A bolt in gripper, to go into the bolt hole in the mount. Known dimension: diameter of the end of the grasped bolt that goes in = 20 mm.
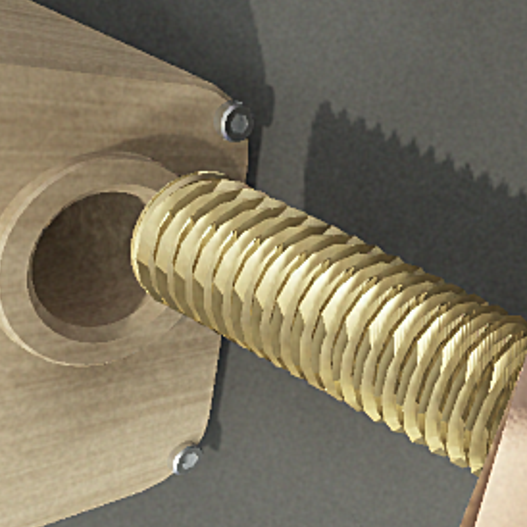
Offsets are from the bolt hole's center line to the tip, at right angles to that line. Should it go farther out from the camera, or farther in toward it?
Farther out from the camera, 4 mm.

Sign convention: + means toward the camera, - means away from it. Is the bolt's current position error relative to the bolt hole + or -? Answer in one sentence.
The error is +.
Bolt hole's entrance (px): [115, 265]
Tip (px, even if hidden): [194, 238]
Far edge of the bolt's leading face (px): [237, 263]
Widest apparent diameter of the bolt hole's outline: 149 px
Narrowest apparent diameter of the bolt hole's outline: 123 px
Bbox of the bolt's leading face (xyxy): [131, 174, 249, 299]
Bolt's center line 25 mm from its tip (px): [337, 312]
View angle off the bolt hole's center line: 43.3°
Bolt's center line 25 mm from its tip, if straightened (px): [337, 312]
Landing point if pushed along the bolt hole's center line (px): [124, 202]
